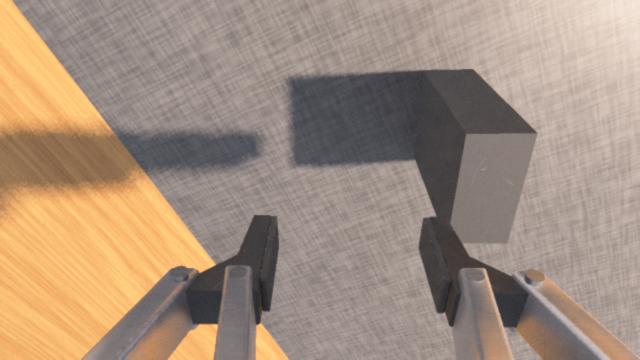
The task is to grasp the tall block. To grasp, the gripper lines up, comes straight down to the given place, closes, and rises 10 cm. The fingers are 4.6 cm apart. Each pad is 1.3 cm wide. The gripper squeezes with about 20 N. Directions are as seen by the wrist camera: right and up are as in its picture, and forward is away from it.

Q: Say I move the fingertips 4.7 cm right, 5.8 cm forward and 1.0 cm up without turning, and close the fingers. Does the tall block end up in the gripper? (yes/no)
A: no

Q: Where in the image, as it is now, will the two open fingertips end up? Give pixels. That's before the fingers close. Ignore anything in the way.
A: (392, 194) and (492, 195)

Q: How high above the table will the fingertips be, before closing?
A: 1.9 cm

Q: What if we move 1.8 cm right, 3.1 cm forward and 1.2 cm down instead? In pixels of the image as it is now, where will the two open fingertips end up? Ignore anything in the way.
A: (330, 251) and (446, 252)

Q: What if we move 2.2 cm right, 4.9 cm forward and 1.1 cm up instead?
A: (338, 192) and (443, 193)

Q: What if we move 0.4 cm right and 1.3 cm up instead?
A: (289, 191) and (431, 192)

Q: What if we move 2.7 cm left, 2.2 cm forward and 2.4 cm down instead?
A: (212, 286) and (335, 287)
